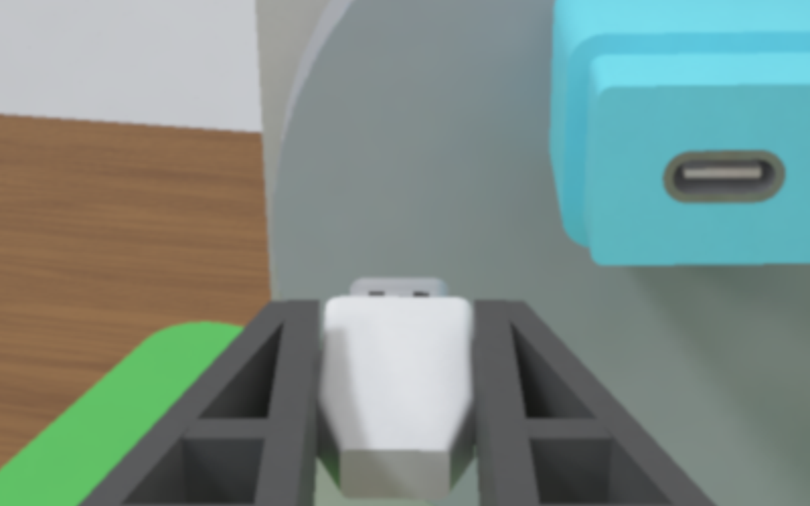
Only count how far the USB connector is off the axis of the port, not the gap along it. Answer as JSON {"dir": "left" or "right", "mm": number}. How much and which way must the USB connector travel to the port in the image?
{"dir": "right", "mm": 29.2}
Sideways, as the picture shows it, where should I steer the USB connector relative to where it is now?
Further right
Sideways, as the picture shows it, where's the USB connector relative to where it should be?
Too far left
